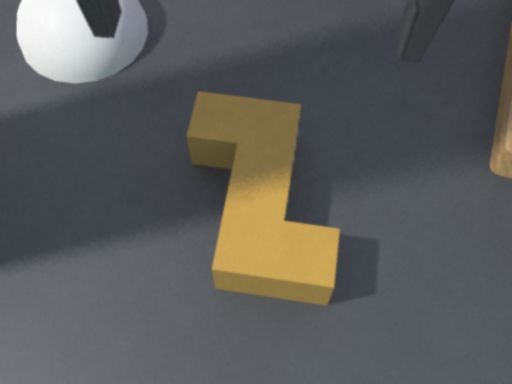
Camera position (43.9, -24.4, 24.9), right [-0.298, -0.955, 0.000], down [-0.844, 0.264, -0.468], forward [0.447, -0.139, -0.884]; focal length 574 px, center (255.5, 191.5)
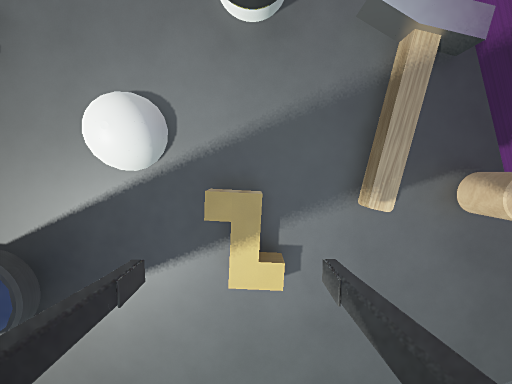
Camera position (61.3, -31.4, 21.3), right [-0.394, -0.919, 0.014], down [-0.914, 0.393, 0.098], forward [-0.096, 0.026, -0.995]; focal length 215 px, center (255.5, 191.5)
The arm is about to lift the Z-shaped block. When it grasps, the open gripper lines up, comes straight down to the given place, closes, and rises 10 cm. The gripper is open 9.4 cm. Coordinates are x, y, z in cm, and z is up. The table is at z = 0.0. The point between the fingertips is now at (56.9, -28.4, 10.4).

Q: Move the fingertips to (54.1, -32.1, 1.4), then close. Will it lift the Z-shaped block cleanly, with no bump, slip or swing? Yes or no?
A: No
